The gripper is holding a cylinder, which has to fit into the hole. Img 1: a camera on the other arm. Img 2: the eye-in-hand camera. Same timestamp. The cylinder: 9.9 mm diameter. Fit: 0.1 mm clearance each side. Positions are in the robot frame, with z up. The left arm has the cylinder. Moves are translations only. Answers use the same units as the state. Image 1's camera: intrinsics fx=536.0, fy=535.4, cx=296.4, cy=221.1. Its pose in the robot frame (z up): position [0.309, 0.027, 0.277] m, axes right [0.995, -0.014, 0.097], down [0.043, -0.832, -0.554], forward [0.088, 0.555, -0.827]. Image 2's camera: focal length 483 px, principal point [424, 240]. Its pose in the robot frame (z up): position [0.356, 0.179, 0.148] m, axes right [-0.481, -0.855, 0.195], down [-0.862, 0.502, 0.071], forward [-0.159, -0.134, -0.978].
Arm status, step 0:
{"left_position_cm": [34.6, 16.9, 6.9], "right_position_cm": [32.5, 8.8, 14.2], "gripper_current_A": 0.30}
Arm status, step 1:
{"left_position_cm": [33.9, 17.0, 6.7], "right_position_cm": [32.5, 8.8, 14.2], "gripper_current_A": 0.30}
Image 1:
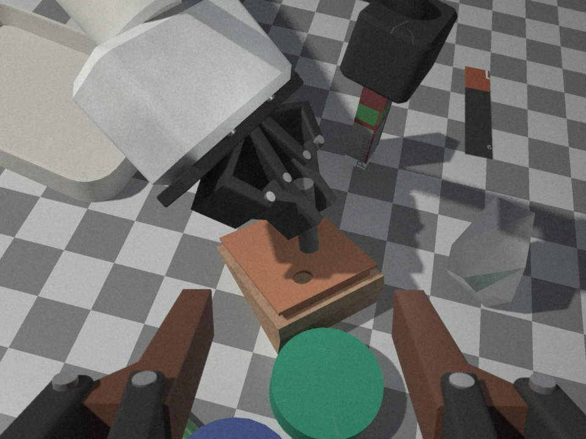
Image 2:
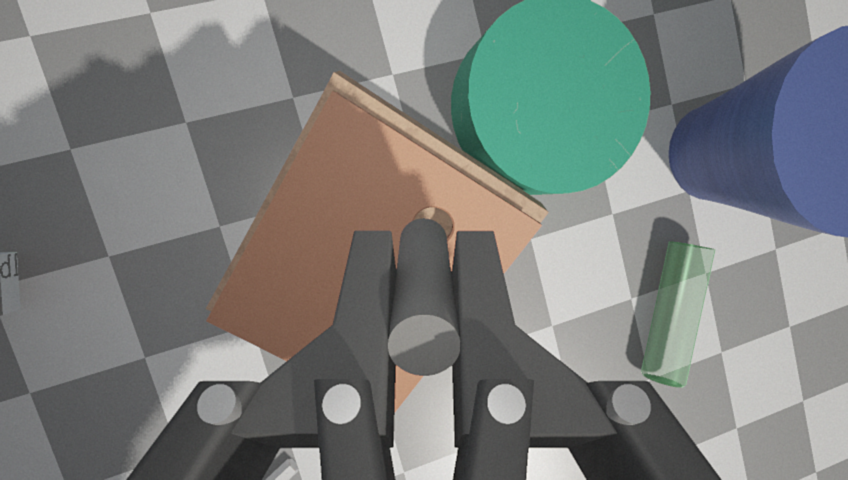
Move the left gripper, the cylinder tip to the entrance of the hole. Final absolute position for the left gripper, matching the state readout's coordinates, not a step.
[33.8, 16.4, 4.7]
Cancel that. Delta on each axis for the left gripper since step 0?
[-0.7, 0.1, -0.2]
